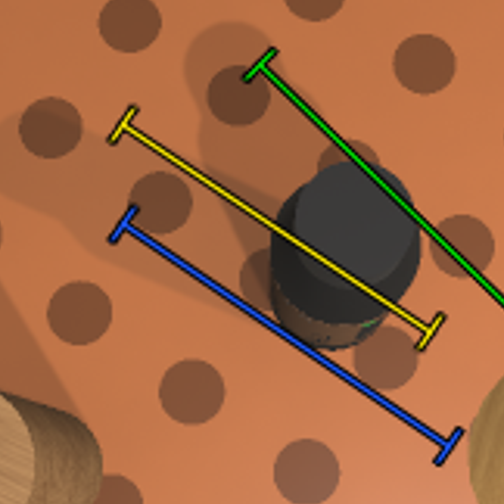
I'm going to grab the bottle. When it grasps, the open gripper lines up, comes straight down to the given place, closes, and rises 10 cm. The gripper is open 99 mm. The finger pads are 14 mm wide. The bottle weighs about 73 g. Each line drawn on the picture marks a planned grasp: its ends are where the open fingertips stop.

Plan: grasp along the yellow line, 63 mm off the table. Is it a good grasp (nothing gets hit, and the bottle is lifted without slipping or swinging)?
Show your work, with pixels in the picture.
Open fingertips: (122, 124) and (430, 332)
Way in: clear.
The fingers overlap it by 34 mm from their tips.
Width at the pads: 42 mm
Once gripped, the pads press on it about 5° from head-on.
Weight: about 73 g
Center of mass: (339, 264), 6 mm horizontally from the middle of where it's gripped
The pads can hold that.
Answer: Yes
